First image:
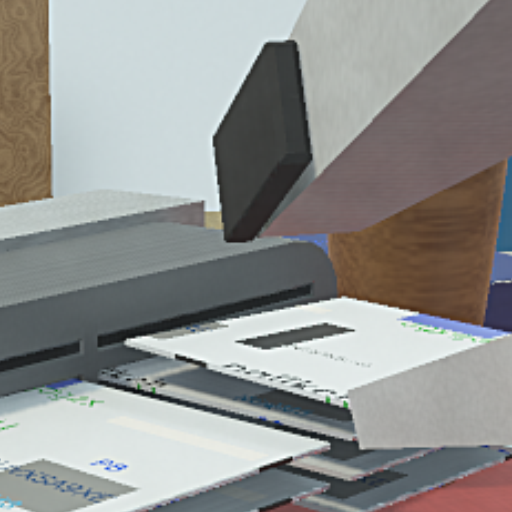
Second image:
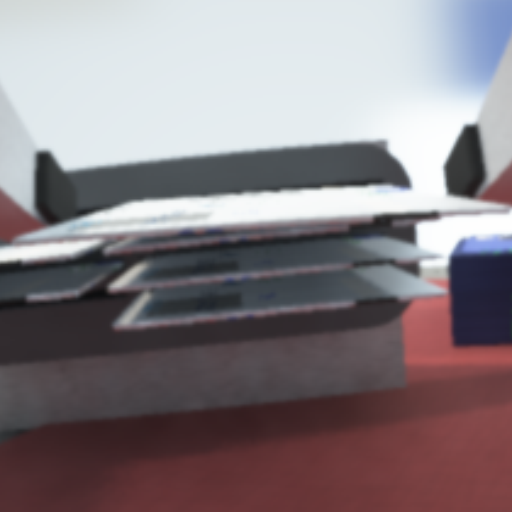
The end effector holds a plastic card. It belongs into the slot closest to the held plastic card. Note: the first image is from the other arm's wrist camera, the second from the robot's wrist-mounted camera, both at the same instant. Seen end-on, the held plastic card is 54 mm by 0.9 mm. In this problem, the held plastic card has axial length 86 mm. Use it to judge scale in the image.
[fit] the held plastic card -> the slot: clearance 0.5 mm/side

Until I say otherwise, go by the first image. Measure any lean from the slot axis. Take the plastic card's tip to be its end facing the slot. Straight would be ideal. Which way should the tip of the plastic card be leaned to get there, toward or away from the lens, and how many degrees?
Toward the lens, 2°
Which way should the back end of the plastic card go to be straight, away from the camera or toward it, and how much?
Away from the camera, 2 degrees.
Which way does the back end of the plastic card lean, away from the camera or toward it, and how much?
Toward the camera, 2 degrees.
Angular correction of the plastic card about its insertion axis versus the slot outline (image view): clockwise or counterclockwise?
counterclockwise
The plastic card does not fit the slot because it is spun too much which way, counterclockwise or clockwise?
clockwise
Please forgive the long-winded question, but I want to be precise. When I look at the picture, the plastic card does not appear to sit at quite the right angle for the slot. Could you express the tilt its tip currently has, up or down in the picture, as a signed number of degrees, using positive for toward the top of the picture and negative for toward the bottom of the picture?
+2°
